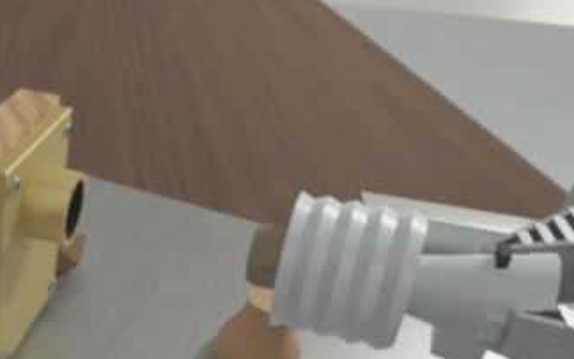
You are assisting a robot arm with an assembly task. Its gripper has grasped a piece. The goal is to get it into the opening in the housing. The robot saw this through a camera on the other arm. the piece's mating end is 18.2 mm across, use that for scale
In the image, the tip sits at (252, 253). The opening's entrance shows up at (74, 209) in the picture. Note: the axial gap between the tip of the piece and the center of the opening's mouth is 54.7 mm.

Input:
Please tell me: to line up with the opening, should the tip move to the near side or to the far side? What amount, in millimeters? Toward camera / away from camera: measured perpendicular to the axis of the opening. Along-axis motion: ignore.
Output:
Unclear from this view: probably between 4.0 mm to the near side and 7.0 mm to the far side. I'd look again from closer, or from another side.

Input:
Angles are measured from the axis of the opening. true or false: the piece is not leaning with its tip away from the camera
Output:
false

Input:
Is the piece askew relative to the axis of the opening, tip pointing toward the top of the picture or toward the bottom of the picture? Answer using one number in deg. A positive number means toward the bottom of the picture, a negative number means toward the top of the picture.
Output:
2

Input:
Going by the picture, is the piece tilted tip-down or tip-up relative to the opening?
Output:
tip-down

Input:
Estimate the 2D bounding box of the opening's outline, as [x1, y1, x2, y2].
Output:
[65, 180, 83, 238]

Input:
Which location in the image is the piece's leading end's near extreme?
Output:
(249, 252)

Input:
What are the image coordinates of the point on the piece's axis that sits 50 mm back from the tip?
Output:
(446, 291)

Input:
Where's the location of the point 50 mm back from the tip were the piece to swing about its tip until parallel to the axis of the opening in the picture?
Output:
(438, 295)

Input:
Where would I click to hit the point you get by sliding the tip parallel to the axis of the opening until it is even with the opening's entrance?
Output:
(71, 211)

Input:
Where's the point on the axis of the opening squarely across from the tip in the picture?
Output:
(253, 250)
